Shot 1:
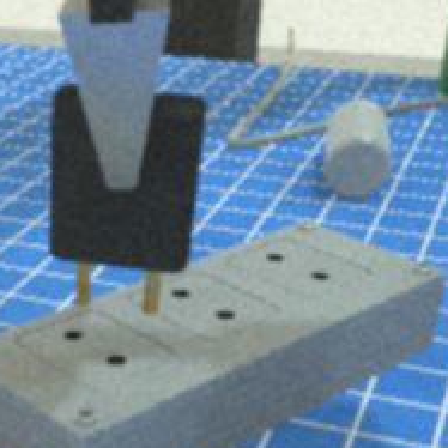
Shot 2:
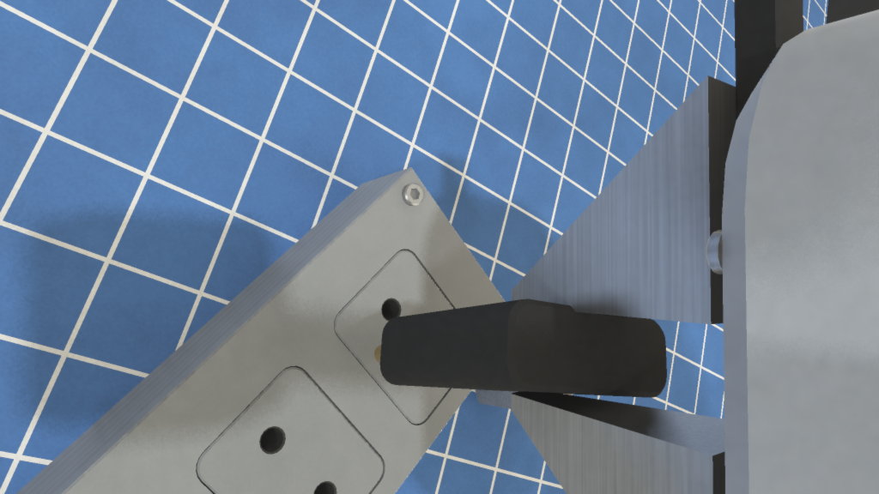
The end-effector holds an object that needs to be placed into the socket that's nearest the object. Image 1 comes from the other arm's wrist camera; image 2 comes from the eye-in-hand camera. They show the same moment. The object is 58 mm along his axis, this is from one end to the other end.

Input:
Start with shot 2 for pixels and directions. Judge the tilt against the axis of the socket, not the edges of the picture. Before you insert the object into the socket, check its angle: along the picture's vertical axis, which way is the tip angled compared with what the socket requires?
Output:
Down
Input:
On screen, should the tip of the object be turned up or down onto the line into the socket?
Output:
up
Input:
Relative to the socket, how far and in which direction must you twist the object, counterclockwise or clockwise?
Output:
Twist it 40° clockwise.
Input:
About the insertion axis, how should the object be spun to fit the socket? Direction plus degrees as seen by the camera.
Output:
CW 40°
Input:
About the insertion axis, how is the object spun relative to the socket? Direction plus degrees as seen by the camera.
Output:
CCW 40°
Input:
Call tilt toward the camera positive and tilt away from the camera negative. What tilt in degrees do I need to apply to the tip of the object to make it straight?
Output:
+3°
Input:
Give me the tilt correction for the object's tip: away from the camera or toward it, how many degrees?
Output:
Toward the camera, 3°
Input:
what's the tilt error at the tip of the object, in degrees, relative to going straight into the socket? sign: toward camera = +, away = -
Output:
-3°
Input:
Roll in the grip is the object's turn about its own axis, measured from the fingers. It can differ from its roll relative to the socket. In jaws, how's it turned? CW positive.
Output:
+8°
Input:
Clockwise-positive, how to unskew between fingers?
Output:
-8°
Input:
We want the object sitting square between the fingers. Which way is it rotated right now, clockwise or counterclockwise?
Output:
Right now it's rotated clockwise, by 8°.
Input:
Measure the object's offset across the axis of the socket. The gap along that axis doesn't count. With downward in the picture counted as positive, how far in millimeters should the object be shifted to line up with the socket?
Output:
-5.0 mm
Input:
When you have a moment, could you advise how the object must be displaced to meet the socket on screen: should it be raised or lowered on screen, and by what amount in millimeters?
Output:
Raised, 5.0 mm
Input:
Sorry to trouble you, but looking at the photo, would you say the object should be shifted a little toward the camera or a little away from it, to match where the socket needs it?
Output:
away
